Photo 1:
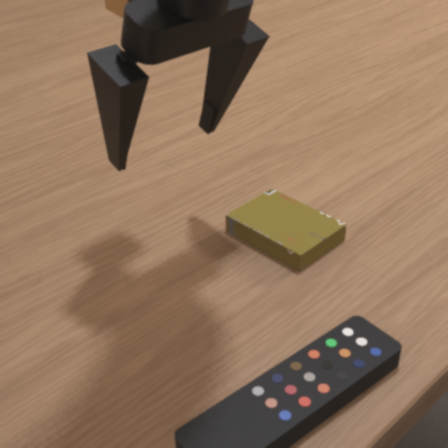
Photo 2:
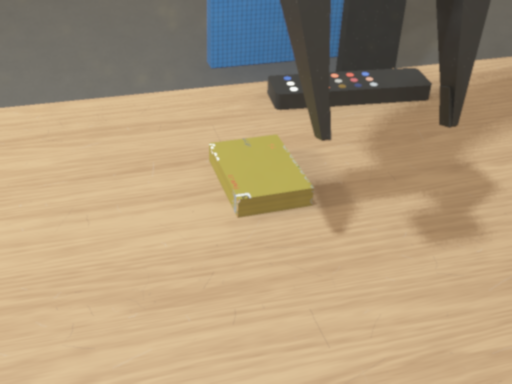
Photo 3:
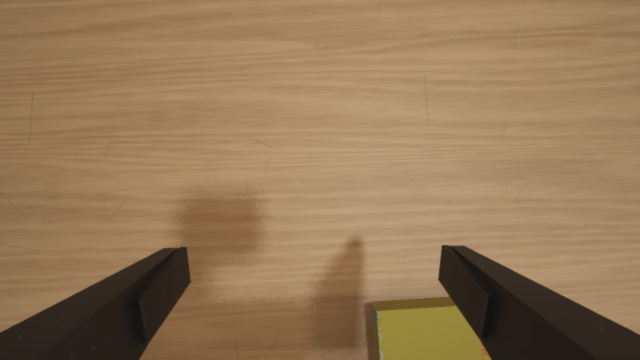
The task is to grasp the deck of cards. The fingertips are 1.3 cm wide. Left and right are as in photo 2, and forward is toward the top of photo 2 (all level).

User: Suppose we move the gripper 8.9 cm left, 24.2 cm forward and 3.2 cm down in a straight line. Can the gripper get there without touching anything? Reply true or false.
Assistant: true
